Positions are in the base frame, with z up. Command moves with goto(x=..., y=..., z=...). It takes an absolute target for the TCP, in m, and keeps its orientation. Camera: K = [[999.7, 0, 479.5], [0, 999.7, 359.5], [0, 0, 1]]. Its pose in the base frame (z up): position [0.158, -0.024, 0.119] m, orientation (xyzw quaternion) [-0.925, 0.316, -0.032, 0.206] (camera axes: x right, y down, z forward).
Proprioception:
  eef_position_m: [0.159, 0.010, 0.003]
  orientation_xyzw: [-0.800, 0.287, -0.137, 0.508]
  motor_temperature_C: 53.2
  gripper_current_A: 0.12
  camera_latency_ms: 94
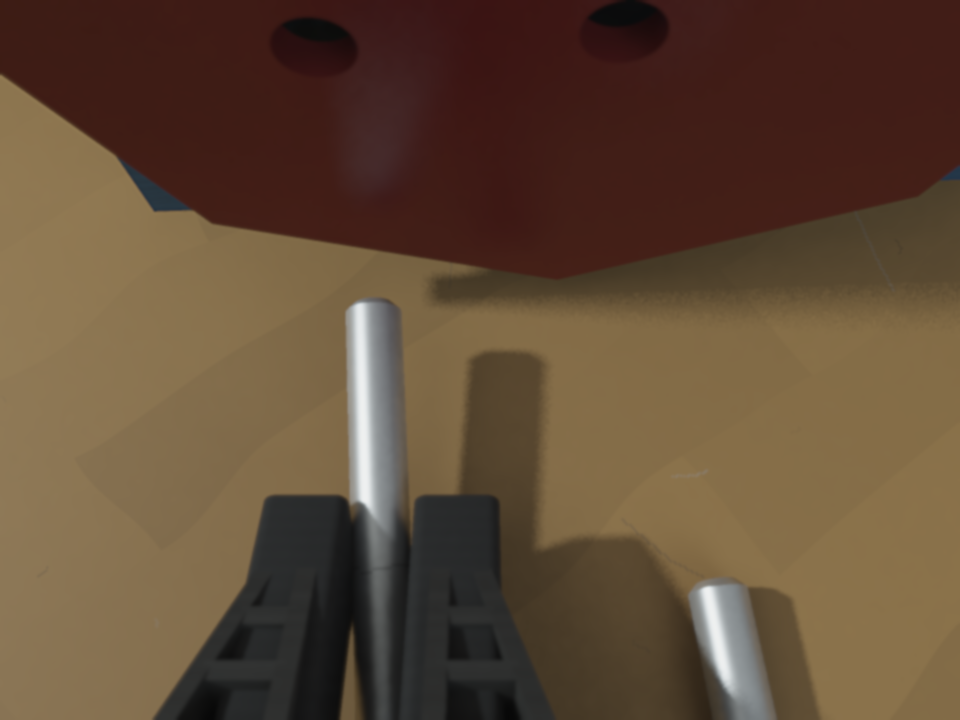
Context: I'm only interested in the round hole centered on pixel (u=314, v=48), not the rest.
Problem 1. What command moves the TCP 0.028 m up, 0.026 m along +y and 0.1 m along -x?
goto(x=0.059, y=0.036, z=0.031)

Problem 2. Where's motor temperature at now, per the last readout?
53.2 C

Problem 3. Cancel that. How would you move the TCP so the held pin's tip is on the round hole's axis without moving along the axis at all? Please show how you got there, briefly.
Now at [0.159, 0.010, 0.003]
Move by [0.000, 0.000, 0.038]
x: 0.159 + 0.000 = 0.159
y: 0.010 + 0.000 = 0.010
z: 0.003 + 0.038 = 0.041
Answer: goto(x=0.159, y=0.010, z=0.041)
